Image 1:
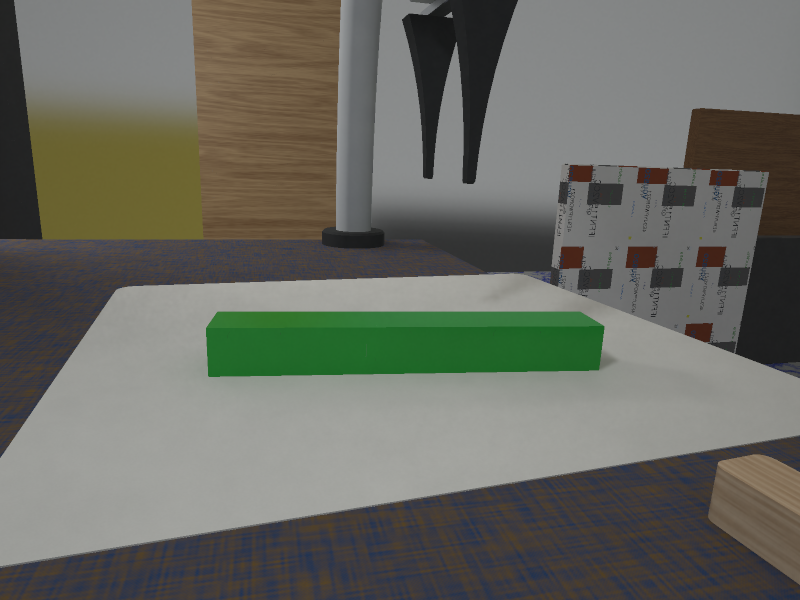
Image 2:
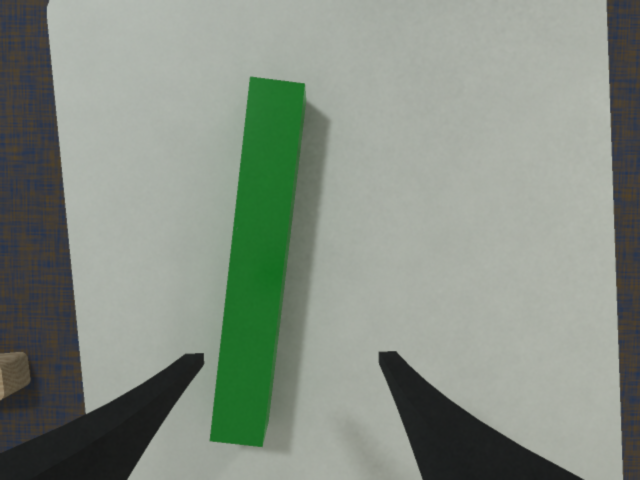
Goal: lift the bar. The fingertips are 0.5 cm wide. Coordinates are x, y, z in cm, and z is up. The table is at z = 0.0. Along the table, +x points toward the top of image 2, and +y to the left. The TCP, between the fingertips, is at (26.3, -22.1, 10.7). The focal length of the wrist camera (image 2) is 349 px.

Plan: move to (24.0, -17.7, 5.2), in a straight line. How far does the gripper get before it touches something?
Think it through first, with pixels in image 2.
Path of the gripper's tip: (291, 357) to (219, 361)
Height above the table: 10.7 cm to 5.2 cm
Nothing is in the way.
Answer: All the way

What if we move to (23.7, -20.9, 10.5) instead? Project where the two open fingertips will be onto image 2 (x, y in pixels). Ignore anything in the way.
(177, 422) and (347, 420)

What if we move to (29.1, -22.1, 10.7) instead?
(203, 287) and (379, 285)

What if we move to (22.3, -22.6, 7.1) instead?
(239, 411) and (375, 409)

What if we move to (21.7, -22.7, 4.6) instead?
(251, 397) and (370, 396)

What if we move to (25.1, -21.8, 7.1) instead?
(222, 354) and (360, 352)

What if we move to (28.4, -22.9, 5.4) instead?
(250, 284) and (376, 283)

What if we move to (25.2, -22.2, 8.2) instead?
(224, 361) and (371, 360)

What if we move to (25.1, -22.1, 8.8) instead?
(218, 369) and (370, 367)
